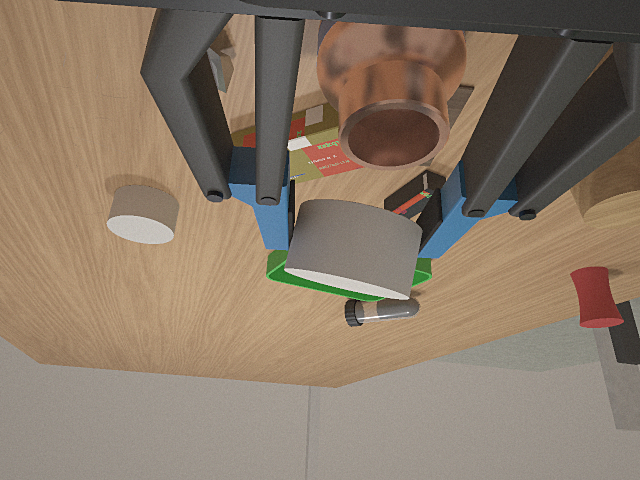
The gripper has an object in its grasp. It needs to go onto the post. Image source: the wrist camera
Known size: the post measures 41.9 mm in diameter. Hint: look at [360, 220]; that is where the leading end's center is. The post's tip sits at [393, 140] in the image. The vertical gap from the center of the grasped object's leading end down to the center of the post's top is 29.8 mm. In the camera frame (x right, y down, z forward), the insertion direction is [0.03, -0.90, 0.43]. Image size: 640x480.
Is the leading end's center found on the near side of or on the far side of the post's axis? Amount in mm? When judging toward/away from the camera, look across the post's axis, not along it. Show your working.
Leading end at [360, 220], post at [393, 140]
Gap along the axis ≈ 29.8 mm
Pushed straight on, it lands at [360, 154]
Its miss has a component of 12.1 px to the far side
Scale that way ≈ 1.59 px/mm
Offset = 12.1 / 1.59 = 7.6 mm
Answer: 7.6 mm to the far side
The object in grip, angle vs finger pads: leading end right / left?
right
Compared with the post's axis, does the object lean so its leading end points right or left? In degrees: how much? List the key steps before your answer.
Leading end at [360, 220]
20 mm back along its center line: [348, 272]
If it were straight, that would be at [360, 270]
The difference has a component of 12.8 px left
At about 2.81 px/mm, that's 12.8 / 2.81 = 4.6 mm
Its rear end leans asin(4.6 / 20) = 13° that way, so its leading end points right
Answer: 13° right
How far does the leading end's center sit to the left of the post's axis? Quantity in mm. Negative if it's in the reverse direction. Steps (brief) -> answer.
Leading end at [360, 220], post at [393, 140]
Gap along the axis ≈ 29.8 mm
Pushed straight on, it lands at [360, 154]
Its miss has a component of 33.5 px left
Scale that way ≈ 2.59 px/mm
Offset = 33.5 / 2.59 = 12.9 mm
Answer: +12.9
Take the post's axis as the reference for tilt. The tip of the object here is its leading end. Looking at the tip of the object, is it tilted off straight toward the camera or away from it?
Toward
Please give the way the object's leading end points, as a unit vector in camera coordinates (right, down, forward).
[0.23, -0.96, 0.17]
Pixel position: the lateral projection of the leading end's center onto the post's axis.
[396, 208]
